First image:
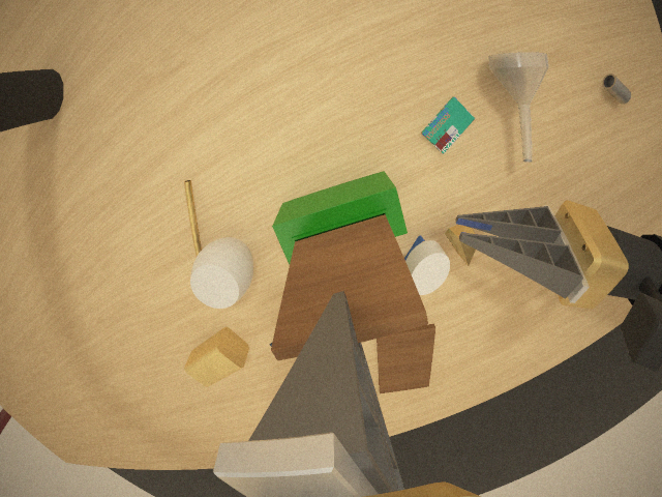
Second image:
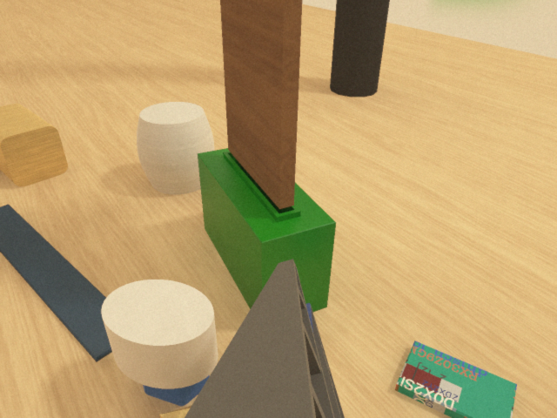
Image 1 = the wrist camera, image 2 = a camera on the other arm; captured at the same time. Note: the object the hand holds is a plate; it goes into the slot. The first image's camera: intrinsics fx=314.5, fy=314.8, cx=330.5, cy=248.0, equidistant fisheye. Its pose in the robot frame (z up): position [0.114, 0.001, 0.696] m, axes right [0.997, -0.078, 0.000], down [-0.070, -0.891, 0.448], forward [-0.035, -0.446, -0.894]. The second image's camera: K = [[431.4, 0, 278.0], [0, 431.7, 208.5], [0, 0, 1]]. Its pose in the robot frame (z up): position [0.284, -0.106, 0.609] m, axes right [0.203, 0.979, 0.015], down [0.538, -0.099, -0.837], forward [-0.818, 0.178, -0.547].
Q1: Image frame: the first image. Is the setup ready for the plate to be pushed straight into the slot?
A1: Yes. It's lined up and straight, so slide it straight in.
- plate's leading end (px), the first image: (340, 232)
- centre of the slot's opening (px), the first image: (340, 231)
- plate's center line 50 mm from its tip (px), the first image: (343, 273)
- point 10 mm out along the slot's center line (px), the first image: (341, 238)
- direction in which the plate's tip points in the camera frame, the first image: [0.00, -0.45, 0.89]
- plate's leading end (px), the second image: (257, 174)
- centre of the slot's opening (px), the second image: (257, 178)
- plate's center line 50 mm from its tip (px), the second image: (255, 61)
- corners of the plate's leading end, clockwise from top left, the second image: (228, 150), (240, 147), (293, 205), (279, 209)
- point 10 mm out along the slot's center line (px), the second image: (257, 158)
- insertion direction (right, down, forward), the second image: [-0.01, 0.84, 0.55]
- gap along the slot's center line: 1.8 mm
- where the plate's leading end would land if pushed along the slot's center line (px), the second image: (257, 178)
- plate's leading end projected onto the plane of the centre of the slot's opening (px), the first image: (340, 231)
